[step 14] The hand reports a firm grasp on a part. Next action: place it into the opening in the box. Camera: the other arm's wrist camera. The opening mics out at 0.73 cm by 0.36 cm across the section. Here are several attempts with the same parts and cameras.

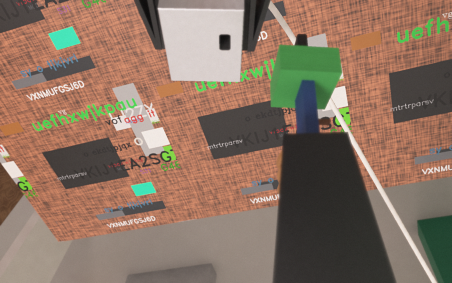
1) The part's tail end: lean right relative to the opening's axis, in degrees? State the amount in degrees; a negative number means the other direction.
0
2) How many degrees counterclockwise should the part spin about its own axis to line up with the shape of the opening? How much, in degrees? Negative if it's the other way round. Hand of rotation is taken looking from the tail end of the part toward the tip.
+3
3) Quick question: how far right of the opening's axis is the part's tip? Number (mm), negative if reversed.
+24.8
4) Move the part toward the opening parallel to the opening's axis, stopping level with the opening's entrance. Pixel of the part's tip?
(300, 40)

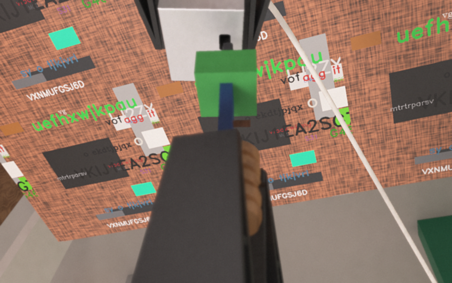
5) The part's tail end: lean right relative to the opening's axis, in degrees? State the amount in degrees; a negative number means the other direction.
0
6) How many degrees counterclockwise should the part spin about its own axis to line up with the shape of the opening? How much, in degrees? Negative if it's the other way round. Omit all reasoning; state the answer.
-4
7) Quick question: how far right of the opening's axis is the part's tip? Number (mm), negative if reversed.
+1.2
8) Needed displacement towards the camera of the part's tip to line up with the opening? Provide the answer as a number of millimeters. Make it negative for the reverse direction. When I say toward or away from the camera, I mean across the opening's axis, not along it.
-0.1
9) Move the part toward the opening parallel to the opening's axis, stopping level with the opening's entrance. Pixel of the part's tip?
(228, 42)
